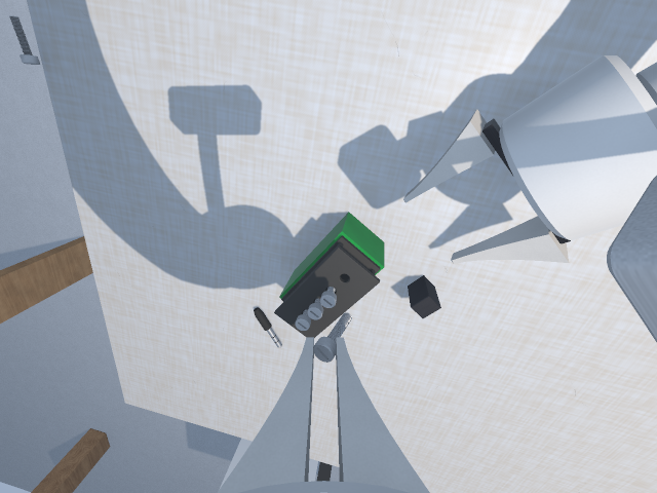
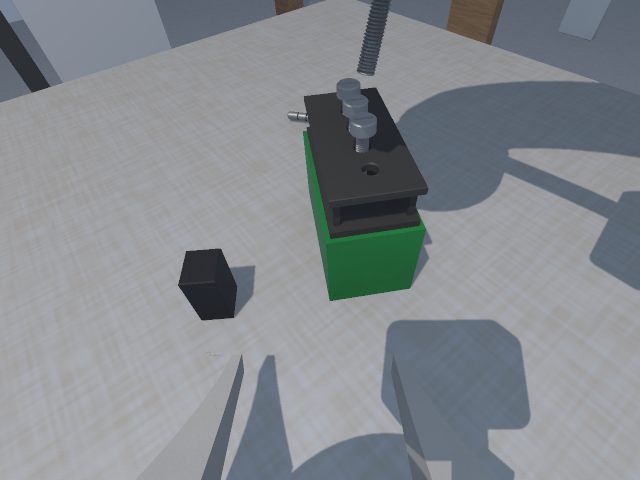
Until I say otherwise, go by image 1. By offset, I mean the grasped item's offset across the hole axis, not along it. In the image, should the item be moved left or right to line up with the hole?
Left
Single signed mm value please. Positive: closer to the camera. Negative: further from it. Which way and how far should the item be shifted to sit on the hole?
-1.2
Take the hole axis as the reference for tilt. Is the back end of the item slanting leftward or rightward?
It slants leftward.
